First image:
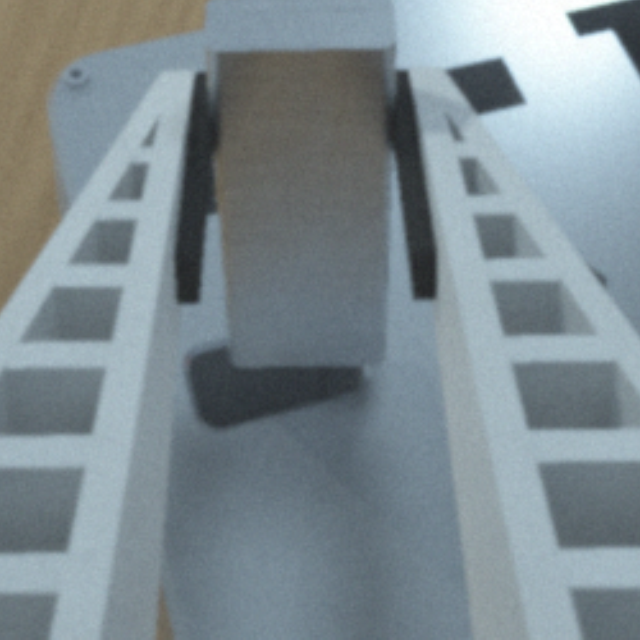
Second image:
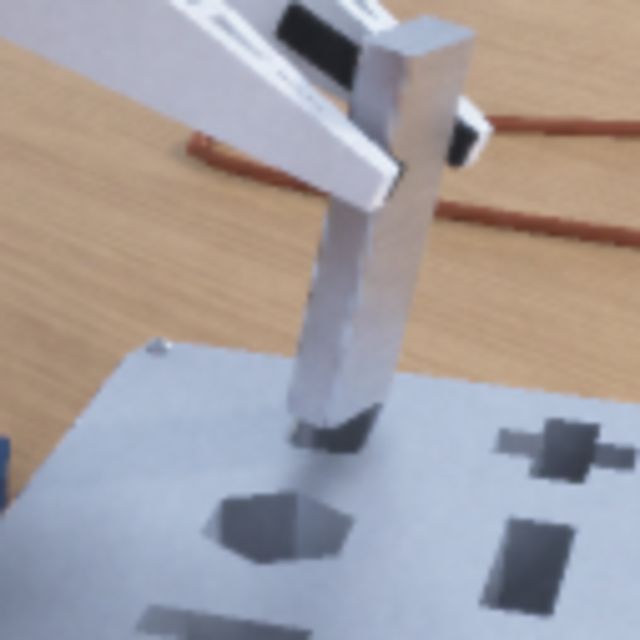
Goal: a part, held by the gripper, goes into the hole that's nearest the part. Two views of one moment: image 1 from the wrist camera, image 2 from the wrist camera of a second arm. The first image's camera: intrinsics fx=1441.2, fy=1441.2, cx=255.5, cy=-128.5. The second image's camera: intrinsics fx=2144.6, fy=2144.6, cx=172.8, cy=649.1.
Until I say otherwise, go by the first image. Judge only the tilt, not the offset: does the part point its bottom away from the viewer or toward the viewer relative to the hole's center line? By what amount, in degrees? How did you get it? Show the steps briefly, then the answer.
If it were straight, the part would be seen about 28° from end-on
It's seen about 35° from end-on
Its rear end leans 35 - 28 = 7° away from the viewer, so its bottom points toward the viewer
Final answer: 7° toward
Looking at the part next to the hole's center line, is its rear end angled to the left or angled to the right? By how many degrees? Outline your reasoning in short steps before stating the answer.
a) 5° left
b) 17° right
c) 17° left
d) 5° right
Bottom at [307, 337]
50 mm back along its center line: [301, 69]
If it were straight, that would be at [333, 114]
The difference has a component of 36.5 px to the left
At about 9.09 px/mm, that's 36.5 / 9.09 = 4.0 mm
Its rear end leans asin(4.0 / 50) = 5° that way, so its bottom points to the right
Final answer: a
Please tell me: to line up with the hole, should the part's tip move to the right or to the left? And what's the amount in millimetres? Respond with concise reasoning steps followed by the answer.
Bottom at [307, 337], hole at [276, 369]
Gap along the axis ≈ 5.0 mm
Pushed straight in, it lands at [305, 354]
Its miss has a component of 26.7 px to the right
Scale that way ≈ 7.43 px/mm
Offset = 26.7 / 7.43 = 3.6 mm
Final answer: 3.6 mm left
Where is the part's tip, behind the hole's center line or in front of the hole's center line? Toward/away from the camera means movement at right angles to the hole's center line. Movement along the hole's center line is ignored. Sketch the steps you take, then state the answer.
The first image: bottom at [307, 337], hole at [276, 369]
The second image: bottom at [337, 400], hole at [336, 417]
Let g be the gap along the axis, d the offset away from the first image's camera, and s the offset to the right in the first image
s ≈ 3.6 mm
In the first image it looks 4.4 mm out along the axis: 0.44 g + 0.9 d - 0.02 s = 4.4
In the second image it looks 2.6 mm out along the axis: 0.9 g - 0.24 d - 0.35 s = 2.6
Solving: g = 5.0 mm, d = 2.5 mm
Final answer: Behind
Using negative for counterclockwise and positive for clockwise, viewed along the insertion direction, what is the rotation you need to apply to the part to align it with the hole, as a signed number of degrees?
-17°
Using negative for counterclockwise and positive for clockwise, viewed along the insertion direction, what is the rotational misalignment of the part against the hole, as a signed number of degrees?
+17°
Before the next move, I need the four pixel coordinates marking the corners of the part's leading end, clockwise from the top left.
[230, 310], [382, 308], [387, 365], [228, 367]
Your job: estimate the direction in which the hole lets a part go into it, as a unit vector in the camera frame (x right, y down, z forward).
[-0.03, 0.71, 0.70]
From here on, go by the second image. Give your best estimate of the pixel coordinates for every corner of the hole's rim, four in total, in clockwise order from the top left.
[318, 383], [385, 392], [355, 453], [284, 443]
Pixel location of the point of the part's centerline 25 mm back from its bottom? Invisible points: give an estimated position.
[371, 250]
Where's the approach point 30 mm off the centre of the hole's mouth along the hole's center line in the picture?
[347, 236]
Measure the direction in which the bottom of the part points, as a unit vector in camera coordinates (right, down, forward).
[-0.16, 0.83, 0.53]
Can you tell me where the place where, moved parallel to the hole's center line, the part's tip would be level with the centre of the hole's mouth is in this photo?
[335, 429]
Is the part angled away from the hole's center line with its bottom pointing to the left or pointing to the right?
Left
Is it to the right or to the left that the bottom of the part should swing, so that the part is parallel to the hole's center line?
Right
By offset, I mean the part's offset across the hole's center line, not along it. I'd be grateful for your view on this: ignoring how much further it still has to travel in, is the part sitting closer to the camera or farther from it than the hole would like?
closer
